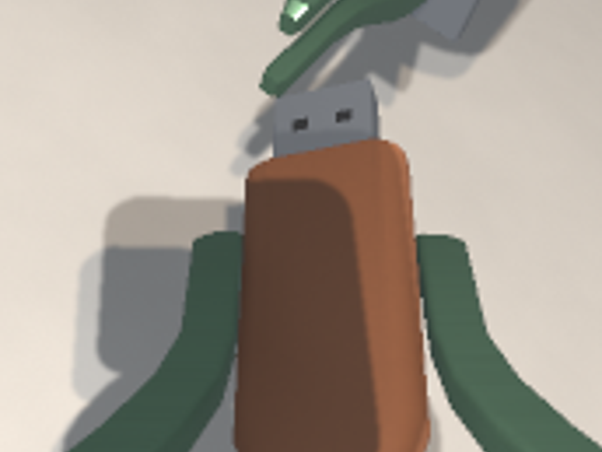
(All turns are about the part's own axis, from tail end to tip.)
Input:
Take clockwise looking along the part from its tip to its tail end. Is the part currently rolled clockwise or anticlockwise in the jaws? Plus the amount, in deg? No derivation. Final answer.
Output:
Clockwise, 17°
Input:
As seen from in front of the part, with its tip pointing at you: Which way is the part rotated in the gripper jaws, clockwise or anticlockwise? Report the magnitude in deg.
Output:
Clockwise, 17°
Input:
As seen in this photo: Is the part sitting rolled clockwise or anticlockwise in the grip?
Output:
Anticlockwise
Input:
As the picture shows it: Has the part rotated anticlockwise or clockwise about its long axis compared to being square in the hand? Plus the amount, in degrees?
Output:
Anticlockwise, 17°
